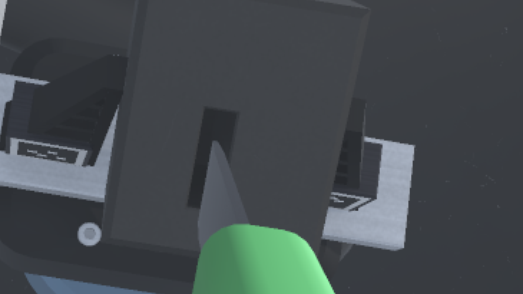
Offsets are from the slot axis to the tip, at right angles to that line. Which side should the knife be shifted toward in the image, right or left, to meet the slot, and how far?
Right, 1.7 mm
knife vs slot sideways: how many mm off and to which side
1.7 mm, left
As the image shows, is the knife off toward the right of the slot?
No
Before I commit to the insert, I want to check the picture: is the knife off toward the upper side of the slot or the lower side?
It's off toward the upper side in the picture.
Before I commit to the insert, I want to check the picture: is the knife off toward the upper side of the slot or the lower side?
It's off toward the upper side in the picture.
